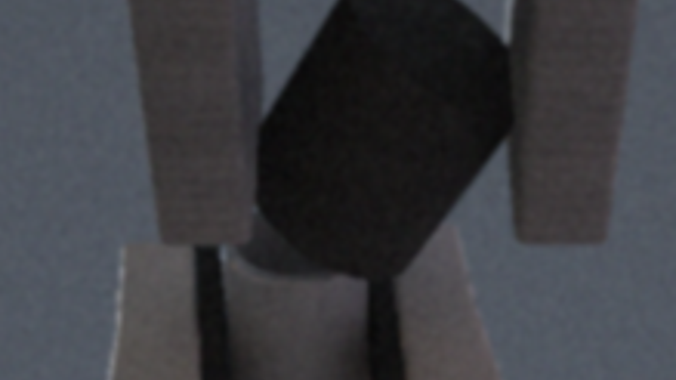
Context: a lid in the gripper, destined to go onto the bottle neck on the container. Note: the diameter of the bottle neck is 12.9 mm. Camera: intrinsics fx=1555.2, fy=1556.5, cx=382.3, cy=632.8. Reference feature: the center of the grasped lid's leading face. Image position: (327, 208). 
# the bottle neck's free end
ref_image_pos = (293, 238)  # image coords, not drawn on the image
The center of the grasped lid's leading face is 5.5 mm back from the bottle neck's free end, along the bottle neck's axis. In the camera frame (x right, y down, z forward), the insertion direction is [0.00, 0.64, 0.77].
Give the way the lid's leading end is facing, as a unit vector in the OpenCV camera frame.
[-0.52, 0.54, 0.66]
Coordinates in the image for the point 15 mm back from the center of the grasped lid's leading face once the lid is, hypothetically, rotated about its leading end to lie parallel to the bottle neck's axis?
(322, 43)
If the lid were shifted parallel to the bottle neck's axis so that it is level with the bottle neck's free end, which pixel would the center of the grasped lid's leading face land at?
(329, 261)
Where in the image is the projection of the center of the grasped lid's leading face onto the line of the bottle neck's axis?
(290, 185)
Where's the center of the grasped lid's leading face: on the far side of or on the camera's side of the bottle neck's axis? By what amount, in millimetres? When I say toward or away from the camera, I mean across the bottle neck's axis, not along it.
Camera's side, 3.6 mm
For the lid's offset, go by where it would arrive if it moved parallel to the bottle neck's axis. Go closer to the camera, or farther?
Farther.
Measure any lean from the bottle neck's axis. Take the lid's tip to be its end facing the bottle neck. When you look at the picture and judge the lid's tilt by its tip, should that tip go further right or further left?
The tip should go further right.
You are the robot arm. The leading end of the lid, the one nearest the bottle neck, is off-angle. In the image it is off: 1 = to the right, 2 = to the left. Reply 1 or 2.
2
